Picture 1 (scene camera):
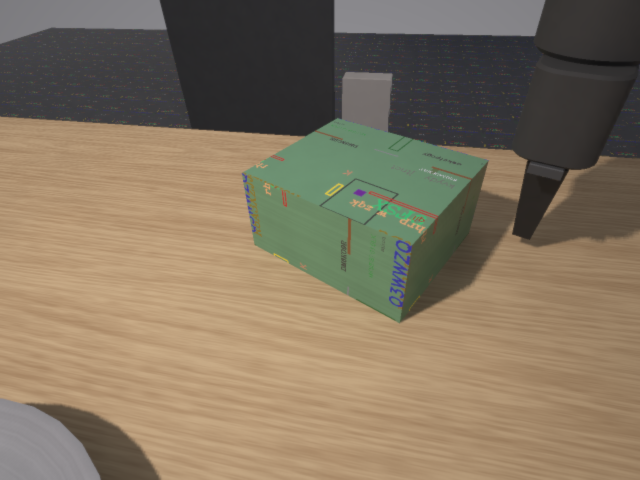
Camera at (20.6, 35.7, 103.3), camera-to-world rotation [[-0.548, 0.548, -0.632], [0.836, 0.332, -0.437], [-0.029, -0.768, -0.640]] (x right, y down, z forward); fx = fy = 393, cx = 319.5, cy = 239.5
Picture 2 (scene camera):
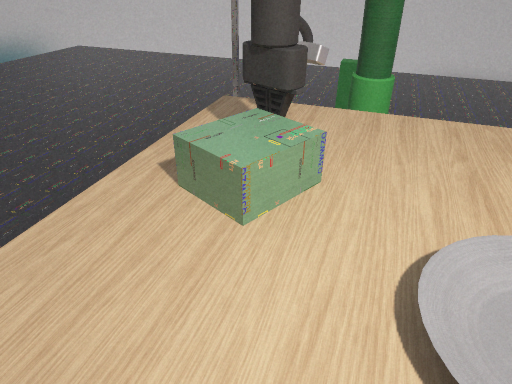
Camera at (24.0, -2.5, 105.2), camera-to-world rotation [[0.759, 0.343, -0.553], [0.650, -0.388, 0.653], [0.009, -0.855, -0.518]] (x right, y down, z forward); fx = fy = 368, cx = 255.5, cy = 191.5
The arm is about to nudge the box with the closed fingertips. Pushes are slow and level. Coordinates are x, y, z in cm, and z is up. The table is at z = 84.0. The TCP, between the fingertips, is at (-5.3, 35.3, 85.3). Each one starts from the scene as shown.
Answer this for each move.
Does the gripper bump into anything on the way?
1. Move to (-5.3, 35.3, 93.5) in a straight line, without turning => No
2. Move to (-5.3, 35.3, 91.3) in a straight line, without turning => No
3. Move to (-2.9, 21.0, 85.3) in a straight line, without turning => Yes
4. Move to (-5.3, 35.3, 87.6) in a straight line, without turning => No
